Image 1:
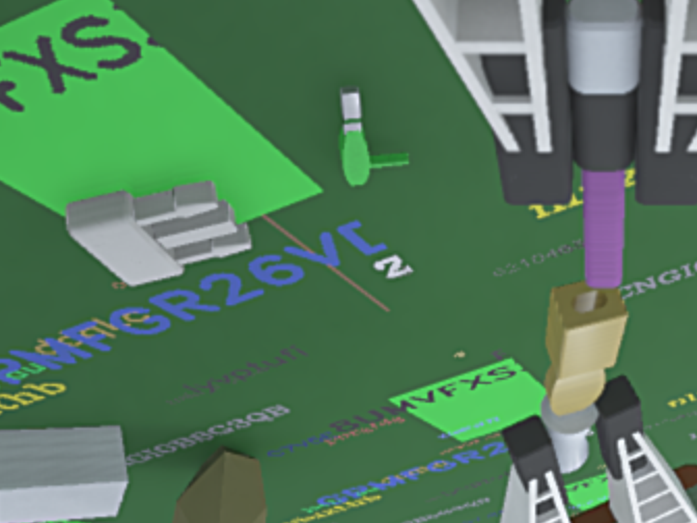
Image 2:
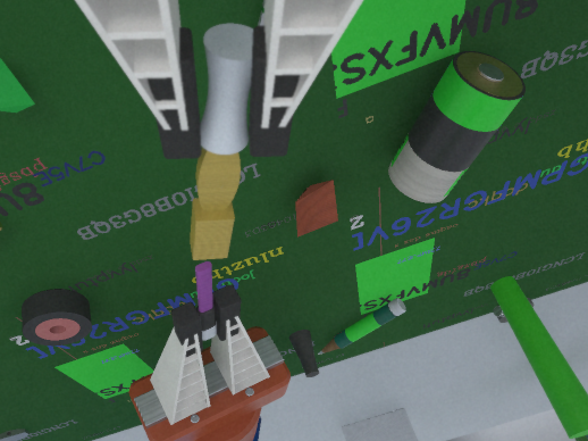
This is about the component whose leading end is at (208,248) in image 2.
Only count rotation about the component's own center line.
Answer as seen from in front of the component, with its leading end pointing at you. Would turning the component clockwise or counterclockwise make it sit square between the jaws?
counterclockwise

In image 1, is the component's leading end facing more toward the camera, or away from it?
toward

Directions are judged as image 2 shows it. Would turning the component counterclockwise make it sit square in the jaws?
no

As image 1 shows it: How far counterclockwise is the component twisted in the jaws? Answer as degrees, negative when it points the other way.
-8
